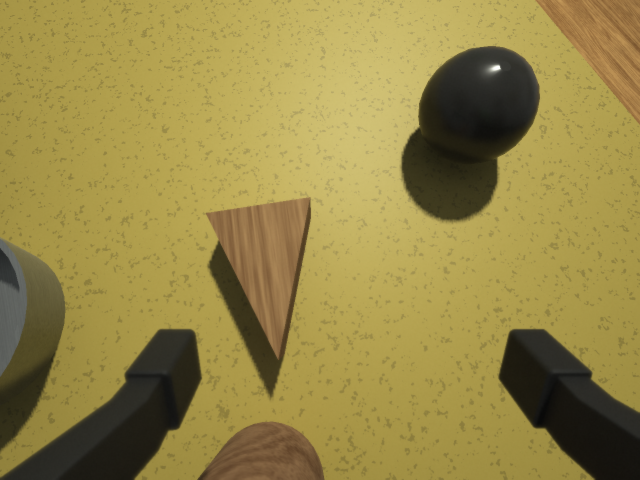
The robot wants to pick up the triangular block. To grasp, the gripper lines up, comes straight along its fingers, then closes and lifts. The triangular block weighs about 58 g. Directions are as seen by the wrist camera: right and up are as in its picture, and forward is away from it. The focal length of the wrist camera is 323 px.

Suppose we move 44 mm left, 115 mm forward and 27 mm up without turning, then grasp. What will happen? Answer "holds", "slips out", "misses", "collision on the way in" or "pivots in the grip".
holds
